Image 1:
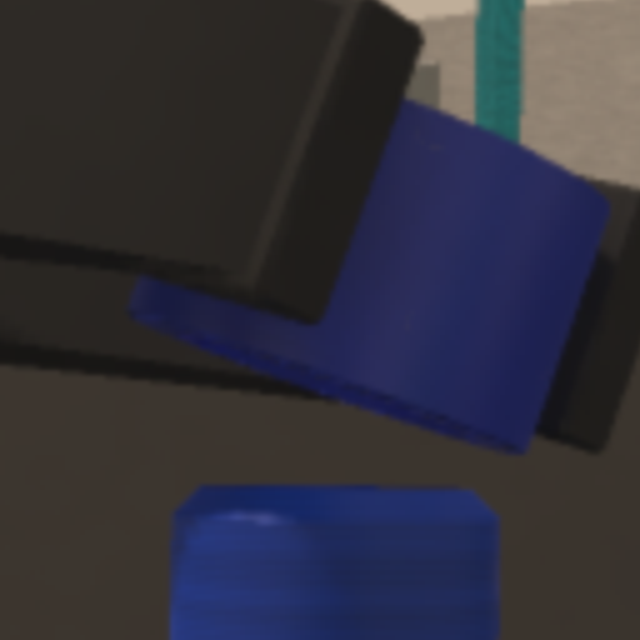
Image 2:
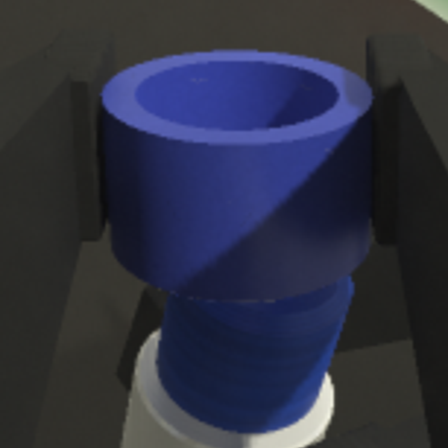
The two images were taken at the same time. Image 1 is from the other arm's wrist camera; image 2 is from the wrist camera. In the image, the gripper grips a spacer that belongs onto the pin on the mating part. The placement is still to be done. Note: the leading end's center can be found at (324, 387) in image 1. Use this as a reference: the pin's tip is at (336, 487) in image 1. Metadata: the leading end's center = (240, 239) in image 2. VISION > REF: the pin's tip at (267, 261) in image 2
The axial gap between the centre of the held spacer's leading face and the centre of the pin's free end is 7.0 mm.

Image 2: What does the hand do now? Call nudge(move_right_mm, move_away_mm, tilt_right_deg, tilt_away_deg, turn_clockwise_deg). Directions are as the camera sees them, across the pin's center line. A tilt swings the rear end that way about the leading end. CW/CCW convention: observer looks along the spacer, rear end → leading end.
nudge(3.8, 5.2, 14, -13, 0)
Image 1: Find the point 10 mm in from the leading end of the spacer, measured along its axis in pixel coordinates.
(371, 255)
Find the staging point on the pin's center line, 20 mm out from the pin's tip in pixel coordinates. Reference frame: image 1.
(341, 194)
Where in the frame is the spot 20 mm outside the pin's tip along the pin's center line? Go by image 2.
(301, 138)
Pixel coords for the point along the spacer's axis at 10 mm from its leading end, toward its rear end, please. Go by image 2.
(238, 162)
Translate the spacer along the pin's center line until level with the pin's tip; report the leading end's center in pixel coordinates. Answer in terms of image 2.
(230, 280)
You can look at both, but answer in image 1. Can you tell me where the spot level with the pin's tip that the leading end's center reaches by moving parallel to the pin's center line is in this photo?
(323, 485)
